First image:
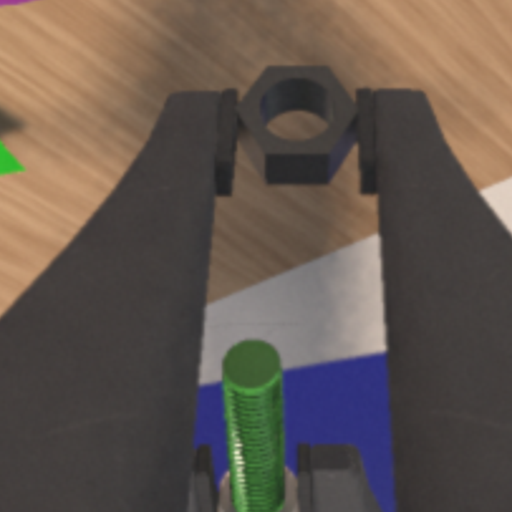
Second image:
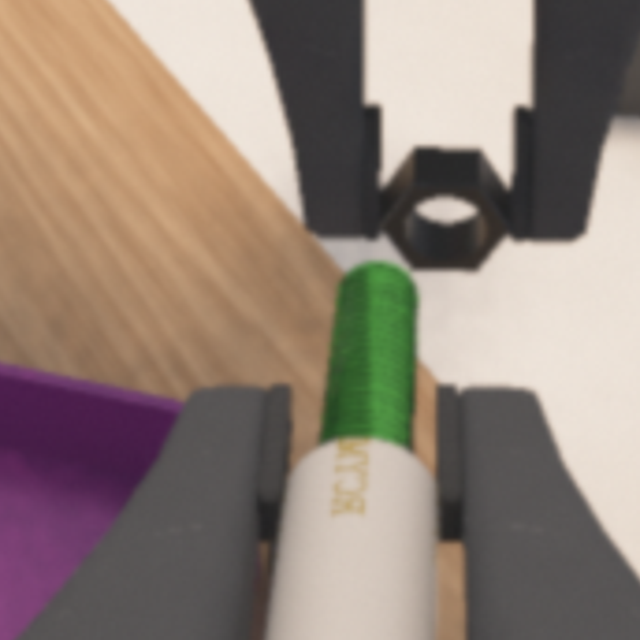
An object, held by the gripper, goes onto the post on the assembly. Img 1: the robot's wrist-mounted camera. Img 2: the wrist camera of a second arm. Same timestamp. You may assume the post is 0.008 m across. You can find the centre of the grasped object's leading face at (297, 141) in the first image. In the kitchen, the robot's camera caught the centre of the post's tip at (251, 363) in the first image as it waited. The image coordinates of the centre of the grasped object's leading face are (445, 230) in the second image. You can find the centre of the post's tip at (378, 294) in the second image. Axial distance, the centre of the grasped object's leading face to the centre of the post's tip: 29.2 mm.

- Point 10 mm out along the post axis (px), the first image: (248, 312)
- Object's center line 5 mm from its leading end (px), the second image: (446, 201)
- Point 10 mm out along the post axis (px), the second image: (382, 239)
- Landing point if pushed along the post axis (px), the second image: (442, 385)
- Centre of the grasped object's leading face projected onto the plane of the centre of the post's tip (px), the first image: (300, 299)
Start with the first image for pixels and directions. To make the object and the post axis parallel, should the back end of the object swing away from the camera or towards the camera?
Away
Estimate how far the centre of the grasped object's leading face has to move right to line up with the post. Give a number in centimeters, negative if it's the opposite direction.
-0.67
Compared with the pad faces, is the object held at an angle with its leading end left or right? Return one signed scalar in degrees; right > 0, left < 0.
-1
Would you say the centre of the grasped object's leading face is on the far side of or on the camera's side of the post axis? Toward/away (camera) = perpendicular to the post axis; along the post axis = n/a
Far side
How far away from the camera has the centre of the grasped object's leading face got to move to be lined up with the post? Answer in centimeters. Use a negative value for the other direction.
-0.96
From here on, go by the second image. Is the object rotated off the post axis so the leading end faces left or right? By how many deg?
0°
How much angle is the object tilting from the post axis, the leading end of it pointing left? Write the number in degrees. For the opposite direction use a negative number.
0
